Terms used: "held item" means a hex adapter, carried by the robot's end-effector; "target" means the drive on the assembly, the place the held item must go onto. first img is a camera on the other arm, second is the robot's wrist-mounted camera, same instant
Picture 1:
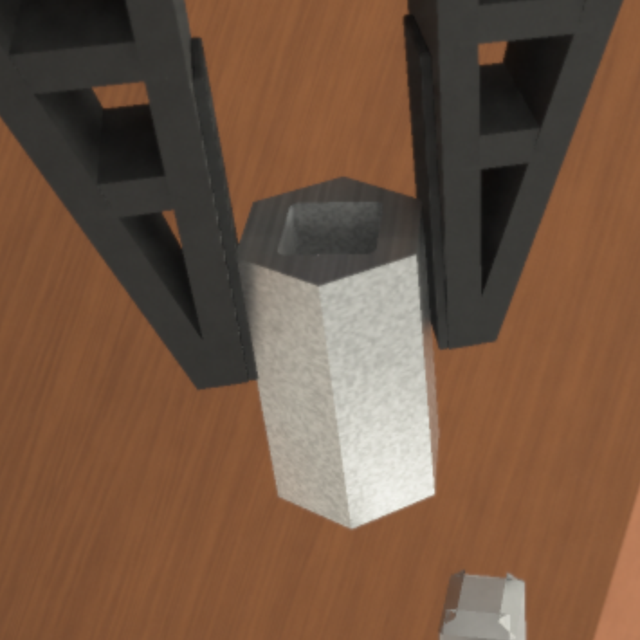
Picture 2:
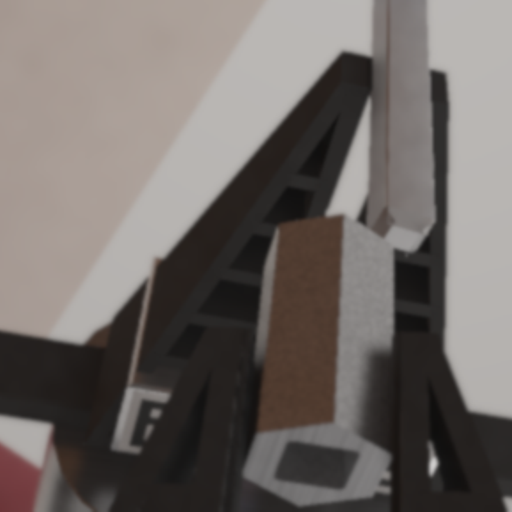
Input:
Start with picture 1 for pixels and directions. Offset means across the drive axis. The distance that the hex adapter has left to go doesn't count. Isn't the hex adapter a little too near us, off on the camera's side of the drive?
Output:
No
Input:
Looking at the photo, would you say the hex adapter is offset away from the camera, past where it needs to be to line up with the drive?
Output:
Yes
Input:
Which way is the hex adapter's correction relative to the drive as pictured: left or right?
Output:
Right
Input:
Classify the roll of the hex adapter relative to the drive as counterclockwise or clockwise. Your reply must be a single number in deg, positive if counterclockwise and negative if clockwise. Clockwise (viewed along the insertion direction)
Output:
8
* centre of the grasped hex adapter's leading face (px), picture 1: (361, 466)
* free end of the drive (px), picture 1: (481, 594)
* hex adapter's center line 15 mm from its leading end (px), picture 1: (343, 319)
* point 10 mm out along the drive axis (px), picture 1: (477, 508)
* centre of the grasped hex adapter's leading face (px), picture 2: (328, 253)
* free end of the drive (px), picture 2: (400, 238)
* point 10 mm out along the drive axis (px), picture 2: (400, 313)
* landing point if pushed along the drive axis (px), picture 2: (332, 189)
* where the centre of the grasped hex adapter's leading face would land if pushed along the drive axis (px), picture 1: (370, 540)
